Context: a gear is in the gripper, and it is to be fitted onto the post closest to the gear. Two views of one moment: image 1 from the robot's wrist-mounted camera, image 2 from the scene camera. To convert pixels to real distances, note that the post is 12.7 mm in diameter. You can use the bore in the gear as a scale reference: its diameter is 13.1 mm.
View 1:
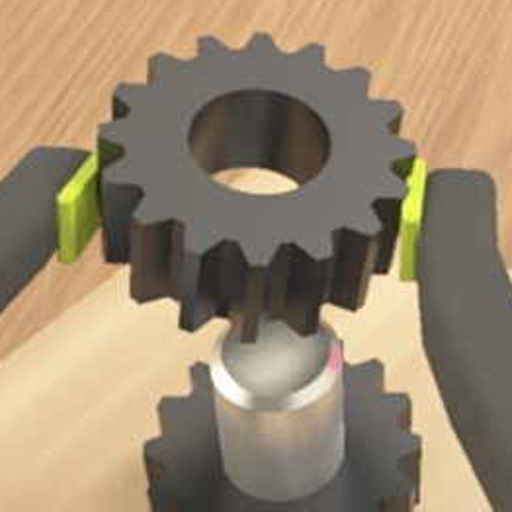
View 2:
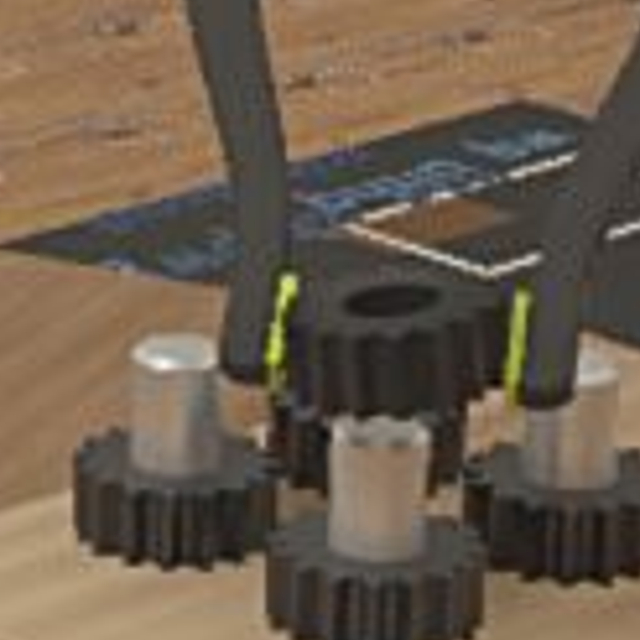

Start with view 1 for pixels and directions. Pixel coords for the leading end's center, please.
[250, 218]
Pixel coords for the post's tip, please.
[275, 349]
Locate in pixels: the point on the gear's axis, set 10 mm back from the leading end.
[259, 148]
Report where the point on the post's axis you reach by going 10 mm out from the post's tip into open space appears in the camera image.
[270, 284]
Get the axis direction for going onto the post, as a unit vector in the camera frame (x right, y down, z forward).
[-0.03, 0.74, 0.67]
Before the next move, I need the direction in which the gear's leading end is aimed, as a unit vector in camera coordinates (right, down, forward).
[-0.17, 0.73, 0.66]
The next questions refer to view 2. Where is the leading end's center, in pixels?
[400, 382]
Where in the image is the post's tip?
[380, 425]
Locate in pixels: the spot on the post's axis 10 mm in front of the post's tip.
[383, 354]
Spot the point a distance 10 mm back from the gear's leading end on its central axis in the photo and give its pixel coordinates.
[392, 309]
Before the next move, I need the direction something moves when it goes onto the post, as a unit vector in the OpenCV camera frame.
[0.00, 0.96, 0.29]
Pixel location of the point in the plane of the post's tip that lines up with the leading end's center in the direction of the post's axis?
[397, 450]
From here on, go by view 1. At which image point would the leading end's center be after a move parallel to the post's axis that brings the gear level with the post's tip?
[255, 280]
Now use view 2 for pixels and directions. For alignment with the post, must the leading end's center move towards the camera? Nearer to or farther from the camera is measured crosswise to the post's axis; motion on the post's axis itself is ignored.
no
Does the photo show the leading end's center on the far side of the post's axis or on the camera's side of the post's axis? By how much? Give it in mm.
camera's side, 9 mm
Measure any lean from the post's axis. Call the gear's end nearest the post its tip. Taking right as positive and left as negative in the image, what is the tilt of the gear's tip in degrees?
8°
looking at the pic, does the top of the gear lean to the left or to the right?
left
